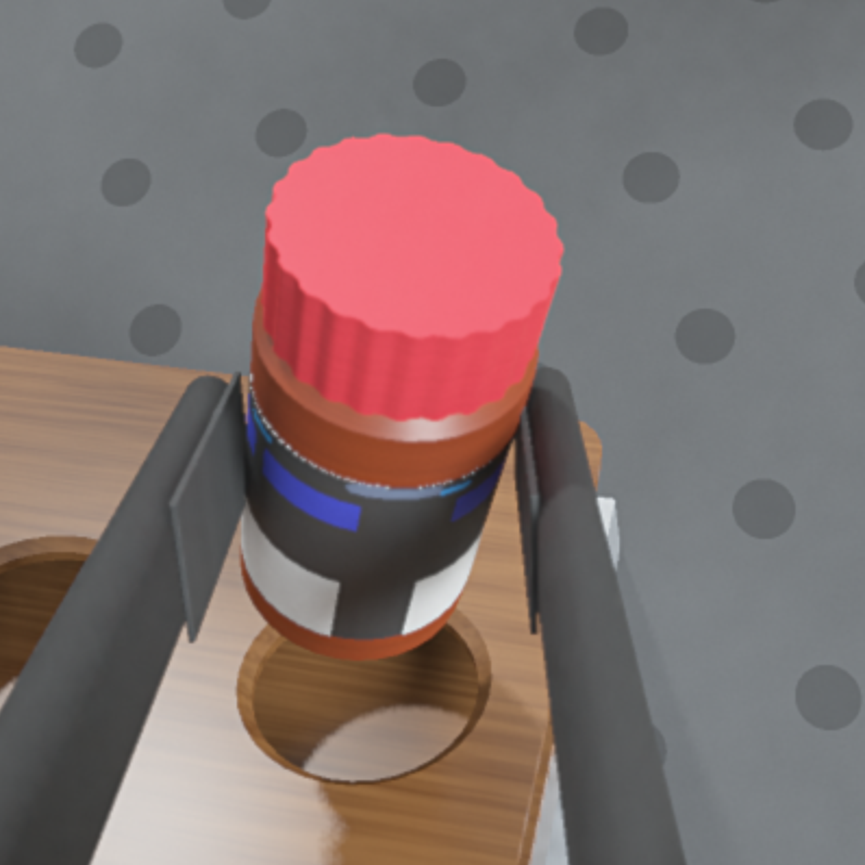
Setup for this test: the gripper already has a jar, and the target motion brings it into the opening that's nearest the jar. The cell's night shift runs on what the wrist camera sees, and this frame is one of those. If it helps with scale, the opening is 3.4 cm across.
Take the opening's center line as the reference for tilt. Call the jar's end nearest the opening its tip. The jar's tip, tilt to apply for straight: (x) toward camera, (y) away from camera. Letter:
x
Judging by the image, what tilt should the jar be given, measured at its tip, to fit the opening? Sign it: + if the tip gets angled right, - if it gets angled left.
9°
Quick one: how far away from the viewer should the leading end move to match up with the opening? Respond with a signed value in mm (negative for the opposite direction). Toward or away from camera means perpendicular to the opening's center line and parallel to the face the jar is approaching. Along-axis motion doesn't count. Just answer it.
-1.7
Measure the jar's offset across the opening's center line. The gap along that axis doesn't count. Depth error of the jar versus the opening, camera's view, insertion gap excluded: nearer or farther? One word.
farther
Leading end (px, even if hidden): (352, 567)
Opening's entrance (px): (364, 675)
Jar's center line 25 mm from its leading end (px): (374, 457)
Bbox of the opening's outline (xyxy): [249, 591, 477, 772]
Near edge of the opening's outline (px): (375, 771)
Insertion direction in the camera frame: [0.02, 0.76, 0.65]
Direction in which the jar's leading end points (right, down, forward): [-0.18, 0.61, 0.77]
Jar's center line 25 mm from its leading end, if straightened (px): (336, 427)
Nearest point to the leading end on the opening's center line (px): (352, 576)
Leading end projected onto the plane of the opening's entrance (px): (364, 666)
